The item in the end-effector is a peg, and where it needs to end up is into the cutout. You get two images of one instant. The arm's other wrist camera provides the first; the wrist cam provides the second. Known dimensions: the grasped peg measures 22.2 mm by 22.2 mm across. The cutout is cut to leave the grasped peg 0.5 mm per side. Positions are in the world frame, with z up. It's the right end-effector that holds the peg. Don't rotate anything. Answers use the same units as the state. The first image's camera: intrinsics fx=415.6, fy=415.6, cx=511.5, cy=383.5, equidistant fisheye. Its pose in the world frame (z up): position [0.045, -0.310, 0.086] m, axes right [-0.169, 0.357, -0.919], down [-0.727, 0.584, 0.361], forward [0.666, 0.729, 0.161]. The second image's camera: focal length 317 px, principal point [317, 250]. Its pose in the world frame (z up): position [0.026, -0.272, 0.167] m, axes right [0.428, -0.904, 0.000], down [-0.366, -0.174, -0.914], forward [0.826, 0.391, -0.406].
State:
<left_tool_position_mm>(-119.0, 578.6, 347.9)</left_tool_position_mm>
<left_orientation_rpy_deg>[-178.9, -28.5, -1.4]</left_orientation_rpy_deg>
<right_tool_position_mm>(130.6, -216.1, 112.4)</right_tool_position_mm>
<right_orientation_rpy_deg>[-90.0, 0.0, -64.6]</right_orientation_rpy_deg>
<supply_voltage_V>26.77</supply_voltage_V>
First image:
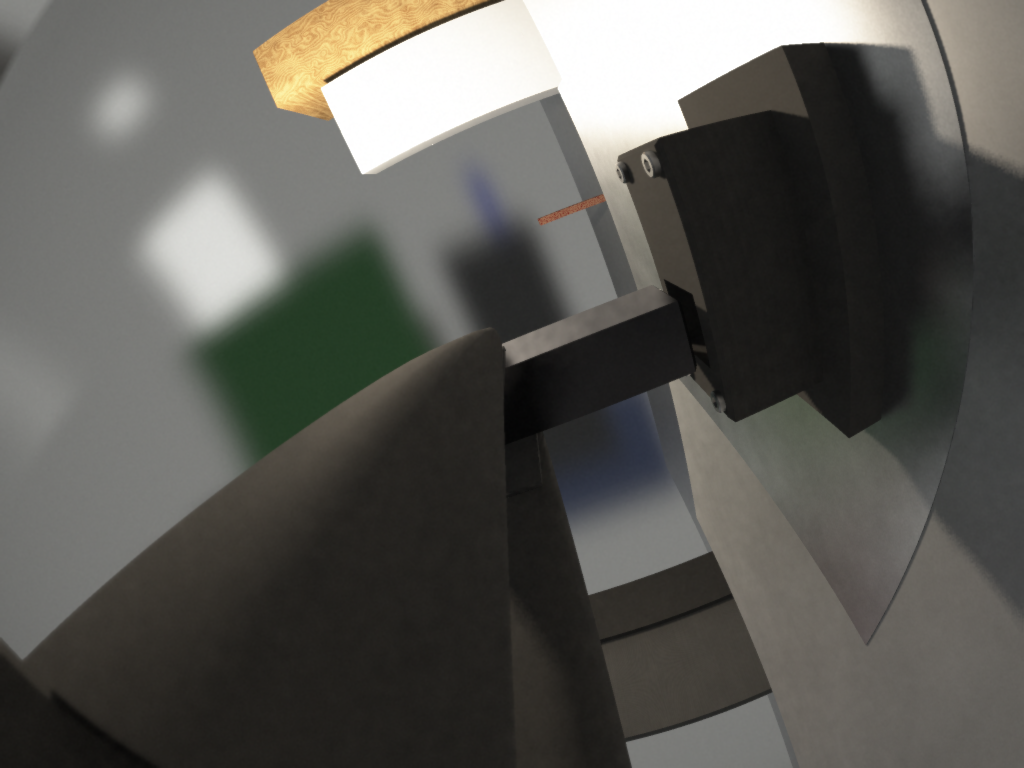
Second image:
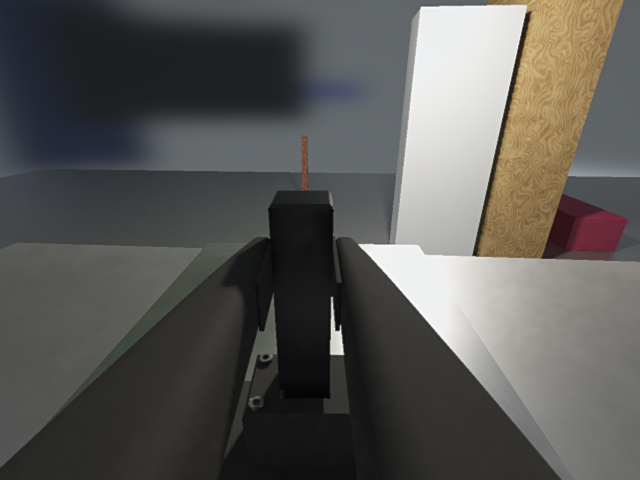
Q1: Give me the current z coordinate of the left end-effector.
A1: 347.9 mm

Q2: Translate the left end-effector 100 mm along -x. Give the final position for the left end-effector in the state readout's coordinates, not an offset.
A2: (-219.0, 578.6, 347.9)

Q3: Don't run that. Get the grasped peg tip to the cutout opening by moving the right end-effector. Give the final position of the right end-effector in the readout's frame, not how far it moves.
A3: (130.3, -216.2, 109.1)
